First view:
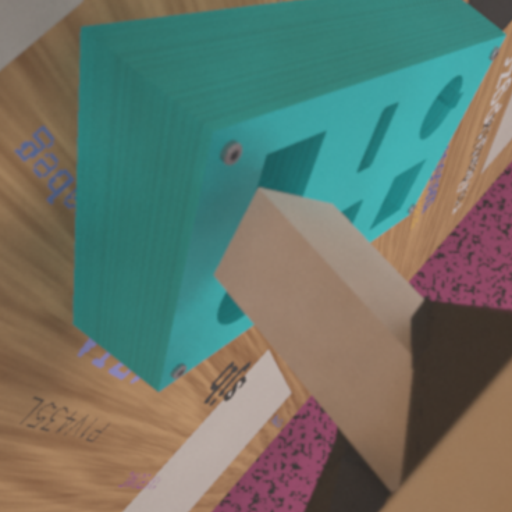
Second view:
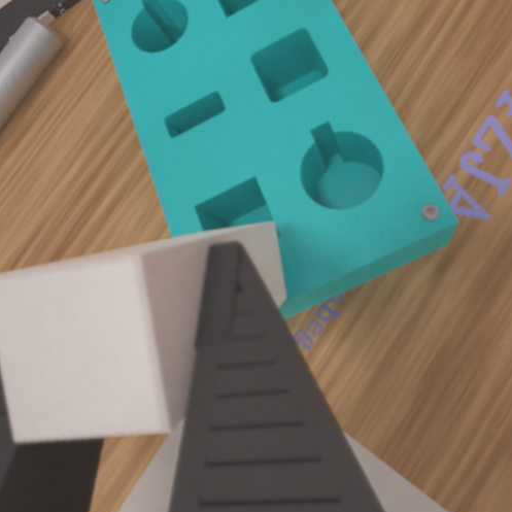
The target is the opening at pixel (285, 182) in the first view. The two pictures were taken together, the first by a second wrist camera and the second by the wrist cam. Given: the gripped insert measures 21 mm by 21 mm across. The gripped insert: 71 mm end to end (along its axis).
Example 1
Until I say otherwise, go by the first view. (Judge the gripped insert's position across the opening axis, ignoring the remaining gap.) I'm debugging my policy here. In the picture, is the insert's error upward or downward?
Downward
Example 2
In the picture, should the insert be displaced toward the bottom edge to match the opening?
No
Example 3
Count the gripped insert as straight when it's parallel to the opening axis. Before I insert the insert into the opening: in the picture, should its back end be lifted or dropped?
Lifted
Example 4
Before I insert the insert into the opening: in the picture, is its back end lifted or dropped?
Dropped
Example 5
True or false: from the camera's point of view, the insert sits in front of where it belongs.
True
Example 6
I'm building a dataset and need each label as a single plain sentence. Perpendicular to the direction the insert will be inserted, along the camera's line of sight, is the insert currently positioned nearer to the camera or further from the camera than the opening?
It is positioned nearer to the camera.
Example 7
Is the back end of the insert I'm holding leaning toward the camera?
Yes.
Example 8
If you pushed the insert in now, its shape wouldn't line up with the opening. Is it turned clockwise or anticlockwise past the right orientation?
It's turned clockwise past it.
